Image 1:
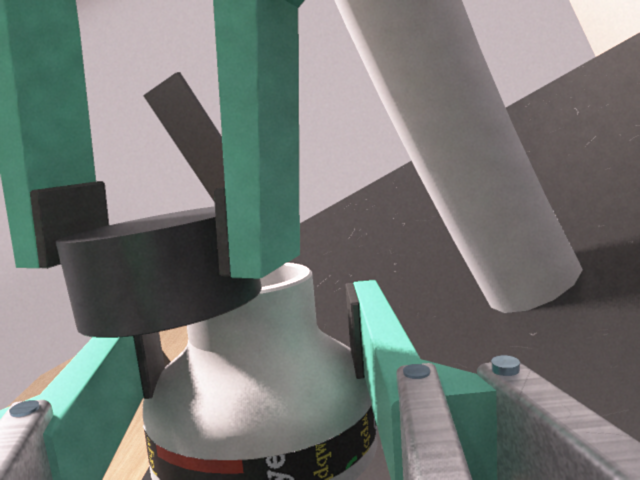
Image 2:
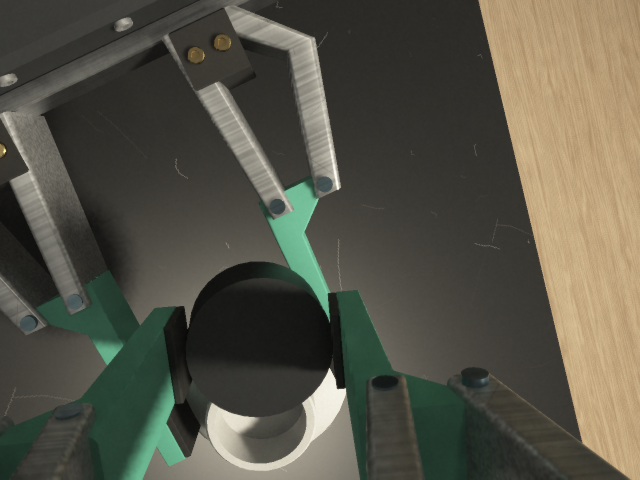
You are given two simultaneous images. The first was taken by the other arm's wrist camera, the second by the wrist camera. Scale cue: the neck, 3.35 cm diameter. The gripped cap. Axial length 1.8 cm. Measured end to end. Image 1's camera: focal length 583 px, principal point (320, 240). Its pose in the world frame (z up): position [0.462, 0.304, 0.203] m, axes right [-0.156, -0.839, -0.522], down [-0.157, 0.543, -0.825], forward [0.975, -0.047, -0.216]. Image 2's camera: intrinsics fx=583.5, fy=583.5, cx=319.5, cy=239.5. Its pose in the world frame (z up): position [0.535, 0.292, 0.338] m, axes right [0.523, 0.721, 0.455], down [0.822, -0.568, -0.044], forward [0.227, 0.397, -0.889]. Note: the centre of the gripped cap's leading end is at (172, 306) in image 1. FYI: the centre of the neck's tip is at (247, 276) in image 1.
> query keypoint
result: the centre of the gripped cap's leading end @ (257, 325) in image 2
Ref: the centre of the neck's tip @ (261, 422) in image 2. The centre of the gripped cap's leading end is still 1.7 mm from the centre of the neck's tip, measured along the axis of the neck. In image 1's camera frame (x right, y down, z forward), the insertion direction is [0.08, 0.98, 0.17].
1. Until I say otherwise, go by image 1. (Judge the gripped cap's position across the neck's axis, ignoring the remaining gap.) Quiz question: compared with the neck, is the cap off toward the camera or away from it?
Toward it
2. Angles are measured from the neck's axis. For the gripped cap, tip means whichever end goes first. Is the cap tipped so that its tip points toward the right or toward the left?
Its tip points toward the right.
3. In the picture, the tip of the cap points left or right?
right
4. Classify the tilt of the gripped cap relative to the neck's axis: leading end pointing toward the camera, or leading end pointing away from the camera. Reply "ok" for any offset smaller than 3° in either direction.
ok
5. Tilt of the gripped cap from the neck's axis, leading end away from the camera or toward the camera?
toward
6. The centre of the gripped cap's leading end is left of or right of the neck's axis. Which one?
left
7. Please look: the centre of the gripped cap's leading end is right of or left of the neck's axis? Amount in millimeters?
left, 17.6 mm
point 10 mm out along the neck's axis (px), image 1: (243, 238)
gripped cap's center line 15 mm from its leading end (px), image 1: (157, 236)
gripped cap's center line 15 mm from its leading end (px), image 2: (260, 344)
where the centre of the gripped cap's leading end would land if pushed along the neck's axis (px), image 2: (257, 323)
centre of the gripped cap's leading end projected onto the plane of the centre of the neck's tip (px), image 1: (173, 314)
